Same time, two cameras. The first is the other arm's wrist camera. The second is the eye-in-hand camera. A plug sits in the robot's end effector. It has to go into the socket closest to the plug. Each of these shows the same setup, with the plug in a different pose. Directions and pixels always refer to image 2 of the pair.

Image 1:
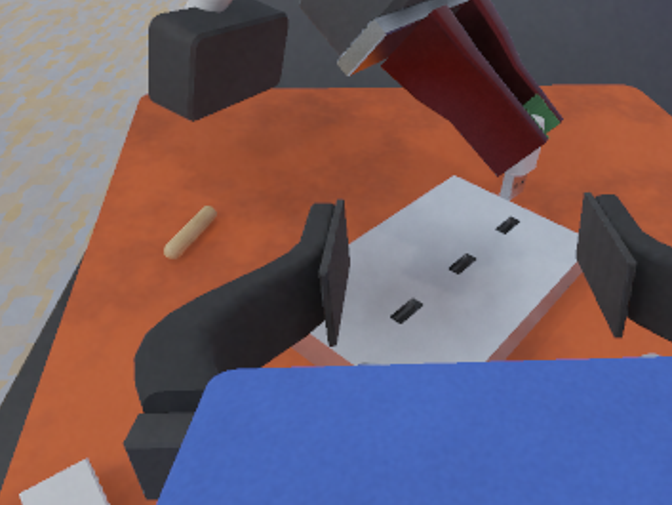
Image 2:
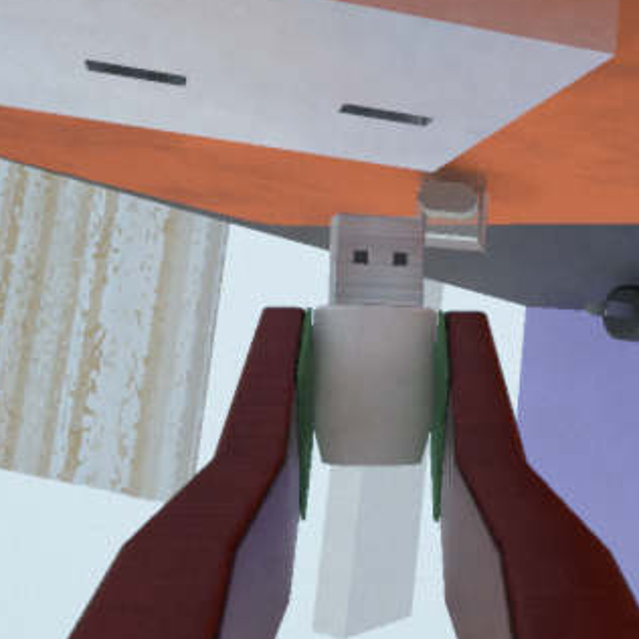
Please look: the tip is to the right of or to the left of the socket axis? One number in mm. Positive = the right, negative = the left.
0.4
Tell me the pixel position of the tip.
[377, 217]

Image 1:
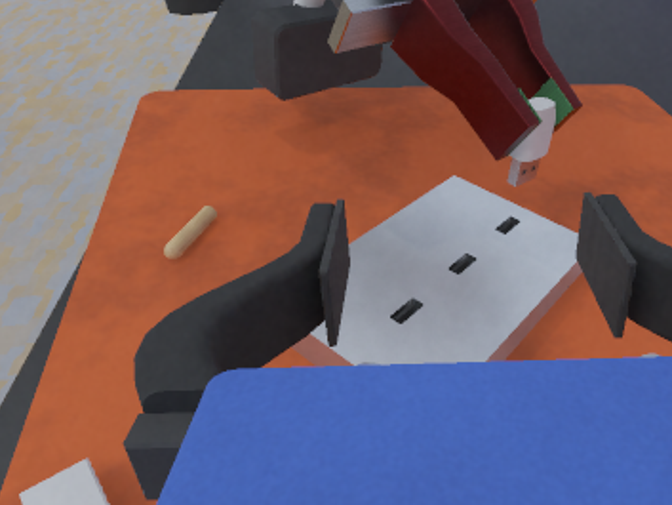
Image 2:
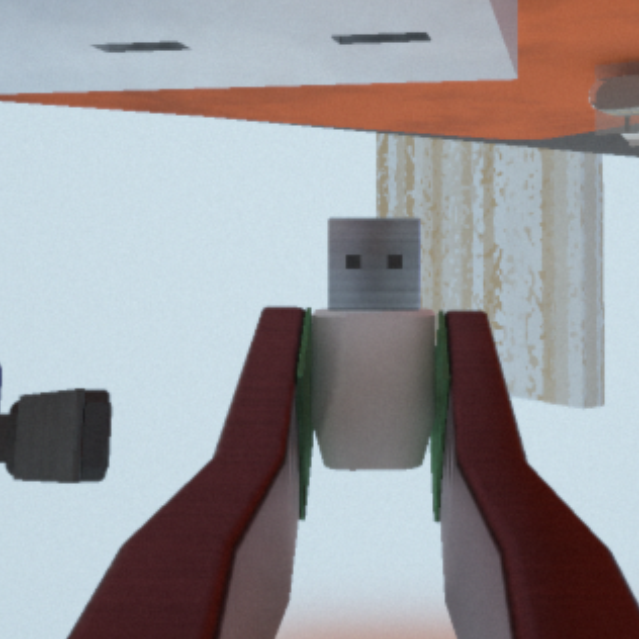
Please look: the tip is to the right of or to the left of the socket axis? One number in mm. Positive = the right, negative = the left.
-0.9
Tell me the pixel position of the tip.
[374, 218]

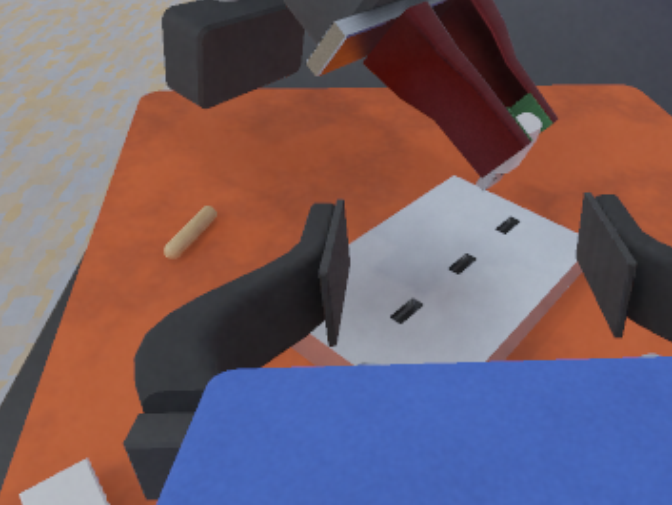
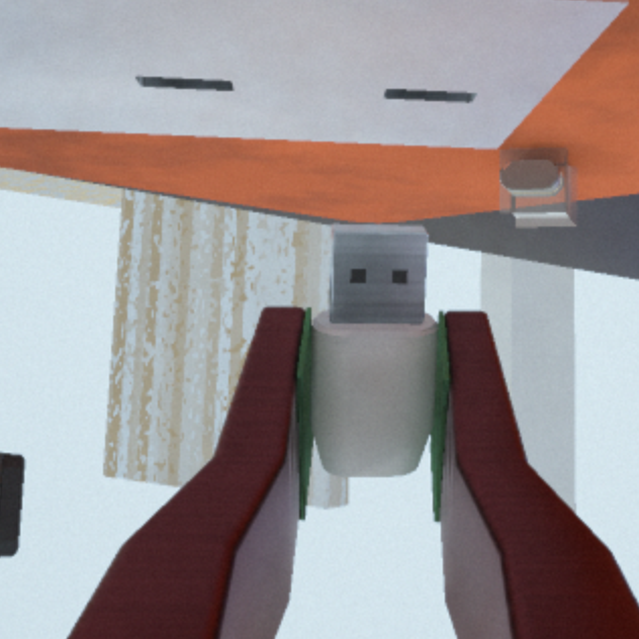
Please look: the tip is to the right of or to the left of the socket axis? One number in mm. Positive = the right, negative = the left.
-6.3
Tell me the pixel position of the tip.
[379, 228]
